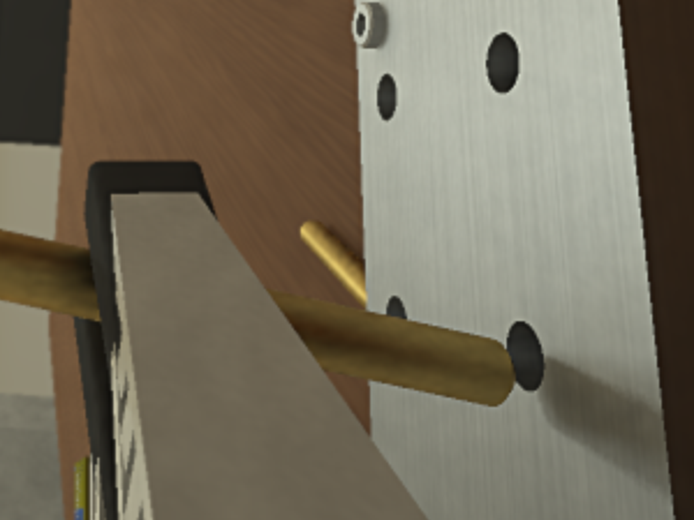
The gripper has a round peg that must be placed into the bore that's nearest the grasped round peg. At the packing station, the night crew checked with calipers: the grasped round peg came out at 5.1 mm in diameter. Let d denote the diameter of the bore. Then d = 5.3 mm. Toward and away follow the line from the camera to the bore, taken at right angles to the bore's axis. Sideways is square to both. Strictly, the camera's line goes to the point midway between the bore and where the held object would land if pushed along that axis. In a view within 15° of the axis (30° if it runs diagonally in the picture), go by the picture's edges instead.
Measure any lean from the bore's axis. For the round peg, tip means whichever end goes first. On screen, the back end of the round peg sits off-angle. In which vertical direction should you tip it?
Down
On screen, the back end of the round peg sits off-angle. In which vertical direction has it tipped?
Up
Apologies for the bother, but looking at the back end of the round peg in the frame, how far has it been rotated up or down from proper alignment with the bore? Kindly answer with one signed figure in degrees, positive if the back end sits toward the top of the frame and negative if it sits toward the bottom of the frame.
+7.4°
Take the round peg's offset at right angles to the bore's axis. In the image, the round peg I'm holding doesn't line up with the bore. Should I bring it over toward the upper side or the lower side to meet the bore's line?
upper
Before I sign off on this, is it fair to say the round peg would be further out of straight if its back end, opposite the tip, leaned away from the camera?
No
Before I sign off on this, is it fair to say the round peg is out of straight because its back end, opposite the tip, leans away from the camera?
No
